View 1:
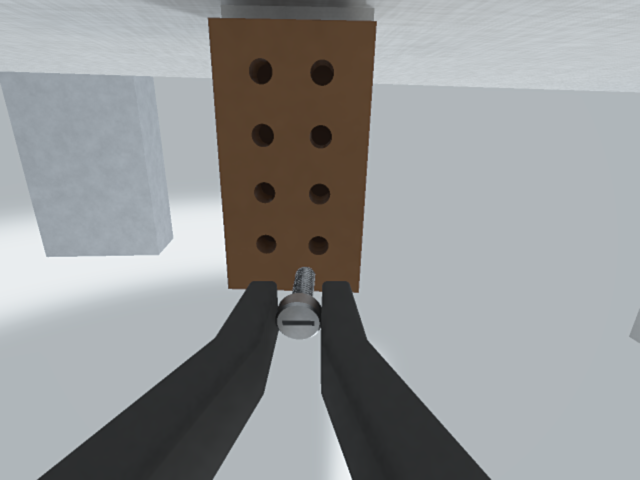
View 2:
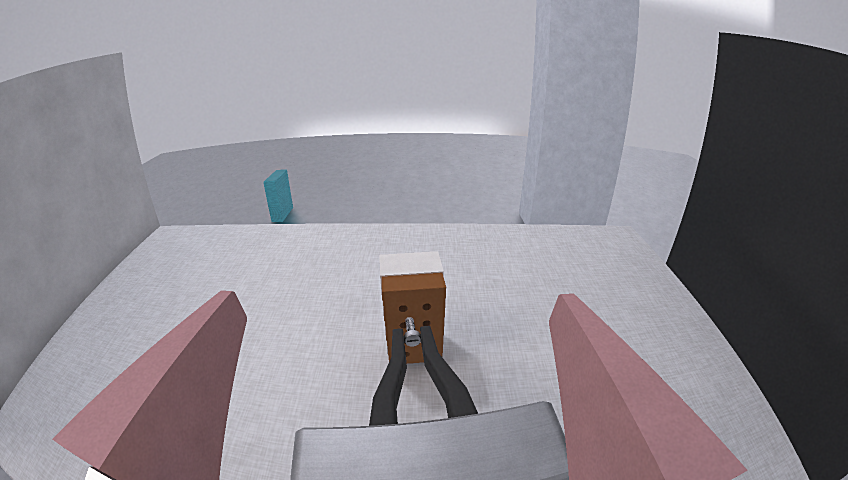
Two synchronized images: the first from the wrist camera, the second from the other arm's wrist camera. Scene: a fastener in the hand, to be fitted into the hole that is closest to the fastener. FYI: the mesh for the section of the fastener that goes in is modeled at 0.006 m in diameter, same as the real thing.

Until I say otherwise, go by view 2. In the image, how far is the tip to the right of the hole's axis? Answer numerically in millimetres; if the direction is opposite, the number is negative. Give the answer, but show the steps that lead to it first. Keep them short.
Tip at (409, 320), hole at (403, 308)
Gap along the axis ≈ 16.5 mm
Pushed straight in, it lands at (407, 305)
Its miss has a component of 4.7 px to the right
Scale that way ≈ 1.33 px/mm
Offset = 4.7 / 1.33 = 3.5 mm
Answer: 3.5
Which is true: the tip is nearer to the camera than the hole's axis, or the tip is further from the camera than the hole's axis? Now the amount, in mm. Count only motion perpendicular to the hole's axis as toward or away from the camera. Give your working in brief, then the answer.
View 2: tip at (409, 320), hole at (403, 308)
View 1: tip at (305, 274), hole at (318, 245)
Let g be the gap along the axis, d the offset away from view 2's camera, and s the offset to the right in view 2
s ≈ 3.6 mm
In view 2 it looks 8.8 mm out along the axis: 0.67 g + 0.74 d - 0.01 s = 8.8
In view 1 it looks 9.0 mm out along the axis: 0.35 g - 0.93 d + 0.09 s = 9.0
Solving: g = 16.6 mm, d = -3.1 mm
Answer: Nearer, 3.1 mm
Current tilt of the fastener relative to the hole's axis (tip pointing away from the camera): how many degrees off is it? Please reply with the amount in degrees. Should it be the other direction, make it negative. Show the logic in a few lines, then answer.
Tip at (409, 320)
20 mm back along its center line: (412, 338)
If it were straight, that would be at (412, 340)
The difference has a component of 2.0 px nearer to the camera
At about 1.01 px/mm, that's 2.0 / 1.01 = 2.0 mm
Its tail end leans asin(2.0 / 20) = 6° that way, so its tip points further from the camera
Answer: 6
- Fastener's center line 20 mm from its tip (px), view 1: (299, 317)
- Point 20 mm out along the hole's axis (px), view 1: (316, 270)
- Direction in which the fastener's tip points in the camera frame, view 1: [0.04, -0.43, 0.90]
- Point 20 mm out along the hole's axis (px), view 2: (405, 327)
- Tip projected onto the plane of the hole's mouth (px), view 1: (308, 254)
